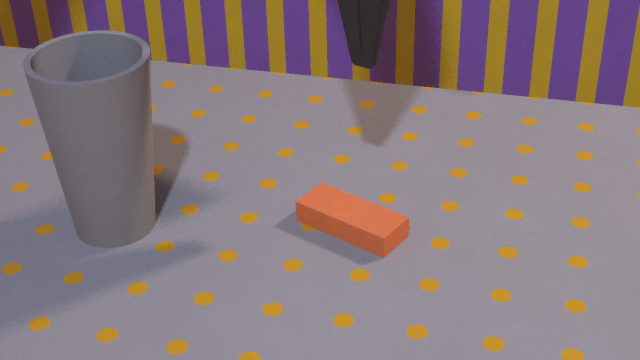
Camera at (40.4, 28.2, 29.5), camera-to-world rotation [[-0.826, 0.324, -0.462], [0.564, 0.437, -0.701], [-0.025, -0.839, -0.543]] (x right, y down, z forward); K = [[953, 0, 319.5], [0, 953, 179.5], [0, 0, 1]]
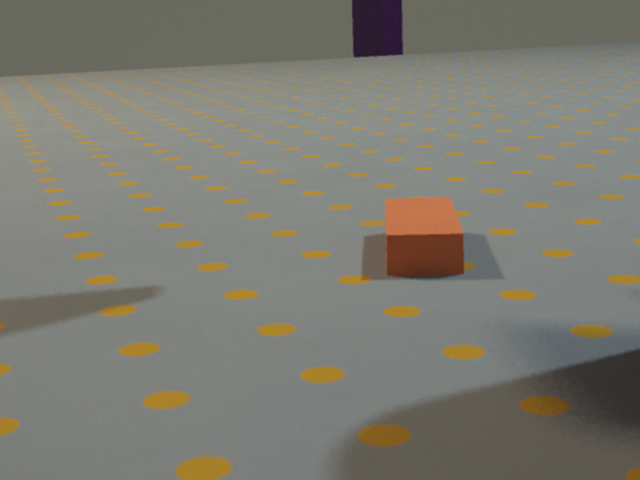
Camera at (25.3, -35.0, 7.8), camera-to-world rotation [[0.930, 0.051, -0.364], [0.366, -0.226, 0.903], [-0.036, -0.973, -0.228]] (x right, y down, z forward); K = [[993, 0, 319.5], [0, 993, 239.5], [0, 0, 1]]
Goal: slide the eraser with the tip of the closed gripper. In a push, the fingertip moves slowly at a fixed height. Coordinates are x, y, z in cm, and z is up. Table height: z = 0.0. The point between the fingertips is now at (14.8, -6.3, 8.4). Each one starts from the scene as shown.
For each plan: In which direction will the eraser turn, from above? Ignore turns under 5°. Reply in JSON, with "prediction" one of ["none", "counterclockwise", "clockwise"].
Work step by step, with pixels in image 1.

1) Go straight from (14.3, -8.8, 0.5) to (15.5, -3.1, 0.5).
Center of mass: (351, 219)
Path: (345, 174) to (389, 229)
Looking along the push, its line passes 1.5 cm left of the center of mass.
Pushing on the left turns it clockwise.
Answer: {"prediction": "clockwise"}

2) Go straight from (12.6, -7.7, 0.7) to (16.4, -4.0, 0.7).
Center of mass: (351, 219)
Path: (381, 169) to (365, 223)
Looking along the push, its line passes 0.8 cm left of the center of mass.
Pushing on the left turns it clockwise.
Answer: {"prediction": "clockwise"}

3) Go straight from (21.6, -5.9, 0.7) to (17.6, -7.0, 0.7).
Center of mass: (351, 219)
Path: (261, 241) to (314, 205)
Looking along the push, its line passes 2.2 cm left of the center of mass.
Pushing on the left turns it clockwise.
Answer: {"prediction": "clockwise"}

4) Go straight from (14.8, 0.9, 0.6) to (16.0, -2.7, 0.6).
Center of mass: (351, 219)
Path: (452, 261) to (388, 235)
The line of the push goes through the center of mass.
That leaves almost no lever to turn it.
Answer: {"prediction": "none"}

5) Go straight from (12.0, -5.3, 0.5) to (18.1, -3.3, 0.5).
Center of mass: (351, 219)
Path: (416, 188) to (347, 245)
Looking along the push, its line passes 1.1 cm left of the center of mass.
Pushing on the left turns it clockwise.
Answer: {"prediction": "clockwise"}
